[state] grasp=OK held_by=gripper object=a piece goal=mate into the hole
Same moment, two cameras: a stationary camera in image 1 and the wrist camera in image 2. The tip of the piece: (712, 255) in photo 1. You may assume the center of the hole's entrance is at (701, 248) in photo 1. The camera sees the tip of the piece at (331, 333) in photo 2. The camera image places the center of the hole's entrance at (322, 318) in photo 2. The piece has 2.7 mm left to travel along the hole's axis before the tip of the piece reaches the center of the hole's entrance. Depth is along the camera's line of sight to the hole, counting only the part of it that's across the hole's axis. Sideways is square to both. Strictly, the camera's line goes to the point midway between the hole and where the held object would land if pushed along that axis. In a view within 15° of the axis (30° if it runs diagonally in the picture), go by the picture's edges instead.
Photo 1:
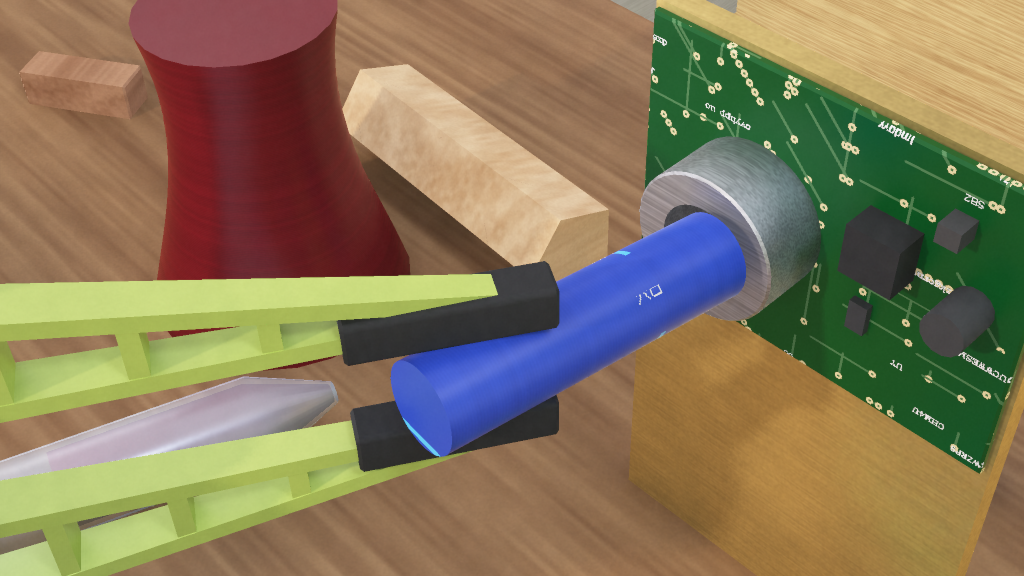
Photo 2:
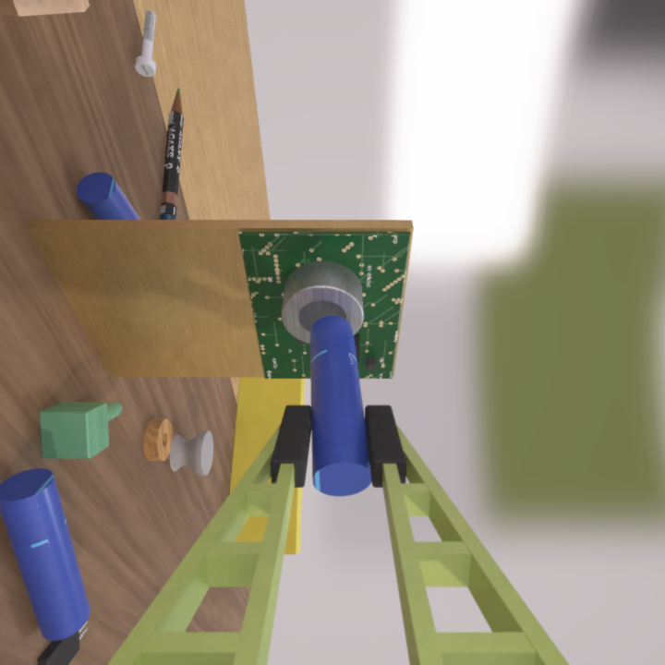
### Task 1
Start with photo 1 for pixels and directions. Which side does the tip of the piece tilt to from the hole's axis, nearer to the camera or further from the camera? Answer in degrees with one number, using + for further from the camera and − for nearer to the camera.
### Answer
0
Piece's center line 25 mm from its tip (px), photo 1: (591, 319)
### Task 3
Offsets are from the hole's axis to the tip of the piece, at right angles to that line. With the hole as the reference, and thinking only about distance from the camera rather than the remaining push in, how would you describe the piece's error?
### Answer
Closer to the camera than the target
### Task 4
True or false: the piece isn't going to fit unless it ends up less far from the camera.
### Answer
False
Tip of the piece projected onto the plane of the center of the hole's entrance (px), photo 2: (331, 327)
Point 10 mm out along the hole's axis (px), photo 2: (321, 340)
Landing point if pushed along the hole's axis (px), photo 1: (723, 247)
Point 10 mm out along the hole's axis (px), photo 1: (660, 278)
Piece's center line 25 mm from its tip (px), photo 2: (335, 387)
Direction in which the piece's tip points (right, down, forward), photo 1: [0.79, -0.39, 0.48]
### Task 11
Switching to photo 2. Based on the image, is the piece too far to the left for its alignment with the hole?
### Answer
No
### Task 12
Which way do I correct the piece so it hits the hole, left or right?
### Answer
left
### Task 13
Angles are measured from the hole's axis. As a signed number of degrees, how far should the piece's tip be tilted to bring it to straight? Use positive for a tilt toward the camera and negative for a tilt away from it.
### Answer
+6°
